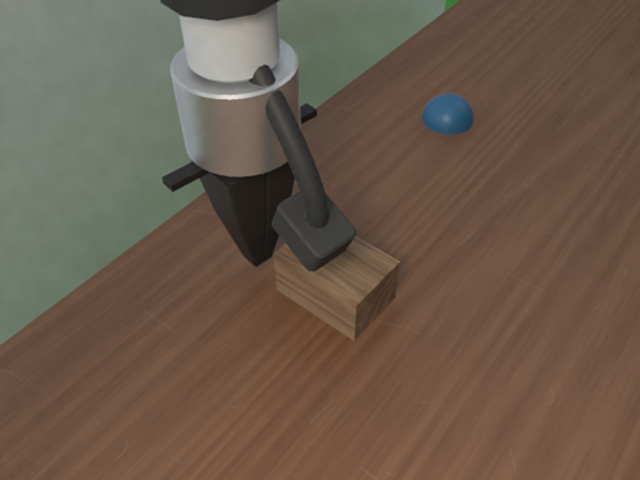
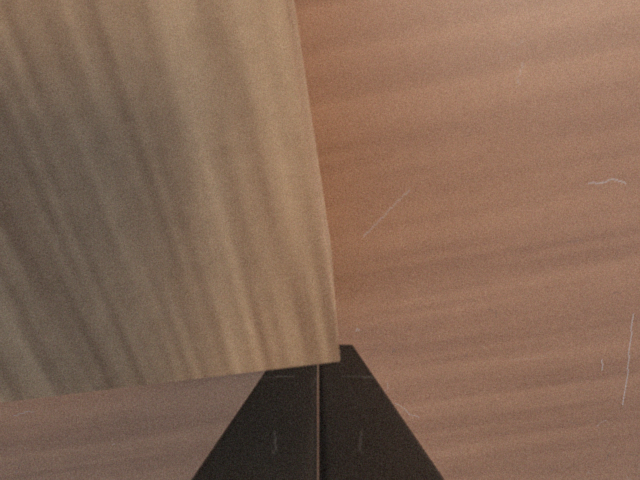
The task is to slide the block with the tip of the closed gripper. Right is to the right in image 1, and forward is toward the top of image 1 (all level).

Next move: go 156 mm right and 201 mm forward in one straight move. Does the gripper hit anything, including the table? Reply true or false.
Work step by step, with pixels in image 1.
Path of the gripper's tip: (257, 257) to (431, 103)
Height above the table: 12 mm to 12 mm
After 233 mm, a finger hits the dome at (431, 112).
Answer: true
